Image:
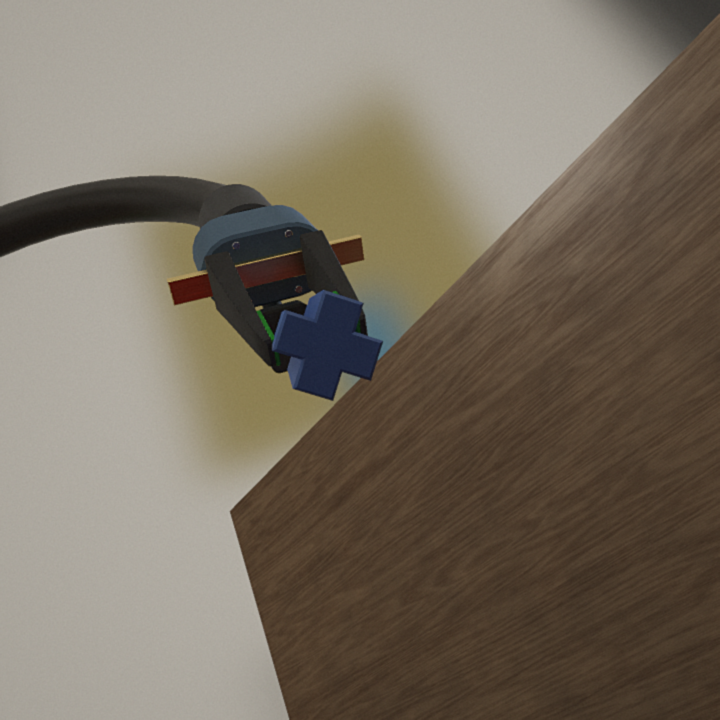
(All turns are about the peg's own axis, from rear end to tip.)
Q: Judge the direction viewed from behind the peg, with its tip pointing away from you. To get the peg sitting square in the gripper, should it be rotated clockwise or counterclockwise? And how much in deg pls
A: clockwise, 32°
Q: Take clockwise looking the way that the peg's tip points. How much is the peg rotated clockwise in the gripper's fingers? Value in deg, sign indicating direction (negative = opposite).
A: -32
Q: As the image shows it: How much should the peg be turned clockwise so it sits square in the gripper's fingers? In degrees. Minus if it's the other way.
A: -32
